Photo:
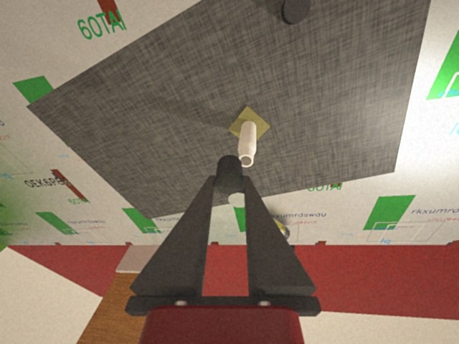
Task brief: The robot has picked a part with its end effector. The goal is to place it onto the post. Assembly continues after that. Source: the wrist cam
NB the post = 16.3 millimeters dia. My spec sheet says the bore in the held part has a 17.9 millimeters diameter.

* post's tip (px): (245, 161)
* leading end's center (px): (229, 165)
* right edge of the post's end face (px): (253, 162)
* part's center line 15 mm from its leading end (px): (229, 174)
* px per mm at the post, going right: 0.9
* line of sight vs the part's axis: 35°
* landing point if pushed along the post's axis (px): (232, 151)
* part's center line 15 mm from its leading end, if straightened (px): (227, 174)
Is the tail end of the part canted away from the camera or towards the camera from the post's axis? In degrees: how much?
towards, 1°
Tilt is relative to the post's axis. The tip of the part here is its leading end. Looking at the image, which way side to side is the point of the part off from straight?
Left
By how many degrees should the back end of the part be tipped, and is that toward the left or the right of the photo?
6°, toward the left.
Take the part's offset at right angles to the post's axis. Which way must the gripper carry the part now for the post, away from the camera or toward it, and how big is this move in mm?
Away from the camera, 9.3 mm.
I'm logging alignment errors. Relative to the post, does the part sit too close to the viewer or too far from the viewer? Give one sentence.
It sits too close to the viewer.
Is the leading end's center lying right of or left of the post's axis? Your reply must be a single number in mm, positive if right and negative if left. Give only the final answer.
-15.6
